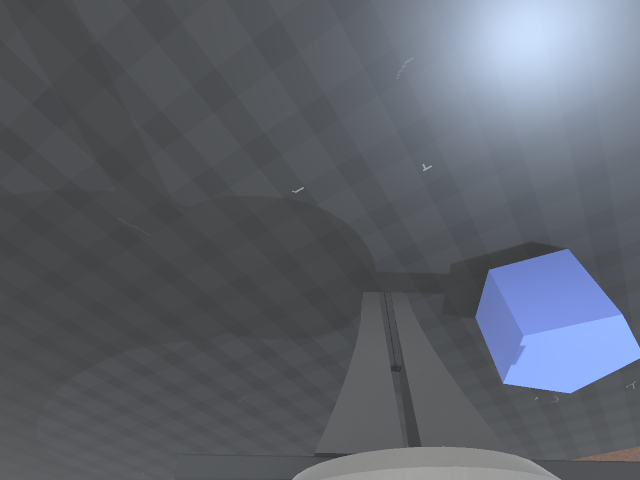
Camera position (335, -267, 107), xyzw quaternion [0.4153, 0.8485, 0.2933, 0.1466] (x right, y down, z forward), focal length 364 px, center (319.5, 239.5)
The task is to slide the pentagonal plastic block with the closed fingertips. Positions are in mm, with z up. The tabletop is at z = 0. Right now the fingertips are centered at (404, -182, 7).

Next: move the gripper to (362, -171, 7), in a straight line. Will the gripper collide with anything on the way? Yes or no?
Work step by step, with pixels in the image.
Path of the gripper's tip: (383, 295) to (490, 242)
Height above the table: 7 mm to 7 mm
Nothing is in the way.
Answer: No

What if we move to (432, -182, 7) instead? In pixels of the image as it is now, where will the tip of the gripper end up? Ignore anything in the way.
(338, 330)
